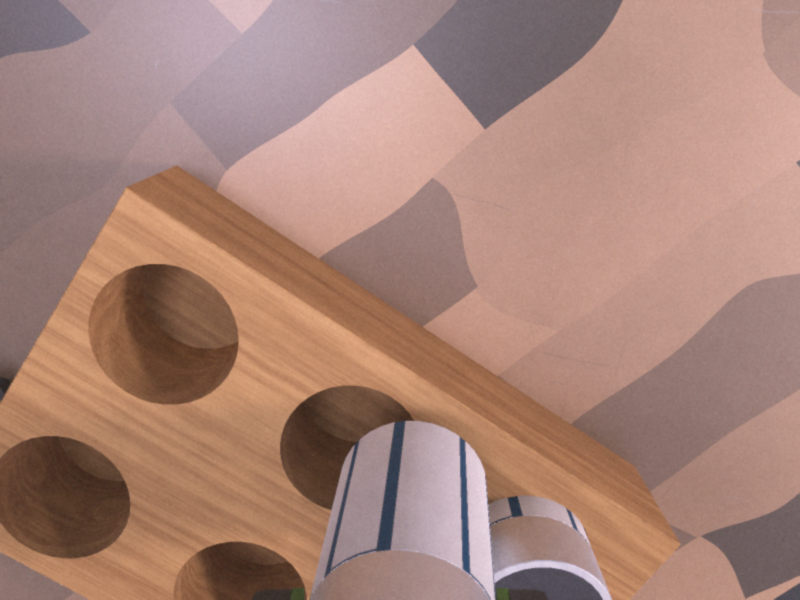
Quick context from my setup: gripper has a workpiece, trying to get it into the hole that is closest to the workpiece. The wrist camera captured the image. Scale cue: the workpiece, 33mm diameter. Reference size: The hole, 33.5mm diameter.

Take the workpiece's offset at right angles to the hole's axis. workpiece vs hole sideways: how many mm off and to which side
15 mm, right
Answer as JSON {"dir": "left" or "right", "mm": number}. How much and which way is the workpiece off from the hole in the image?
{"dir": "right", "mm": 15}
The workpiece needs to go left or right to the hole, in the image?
Left
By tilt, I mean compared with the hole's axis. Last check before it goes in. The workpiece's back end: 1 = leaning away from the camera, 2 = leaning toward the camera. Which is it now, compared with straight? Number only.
1
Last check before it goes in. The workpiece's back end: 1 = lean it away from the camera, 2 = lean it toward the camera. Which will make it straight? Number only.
2
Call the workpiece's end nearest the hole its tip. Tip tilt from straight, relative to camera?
2° toward the camera.
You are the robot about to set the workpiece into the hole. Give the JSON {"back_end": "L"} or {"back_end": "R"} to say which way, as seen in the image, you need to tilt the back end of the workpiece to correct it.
{"back_end": "R"}
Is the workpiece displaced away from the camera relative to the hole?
Yes
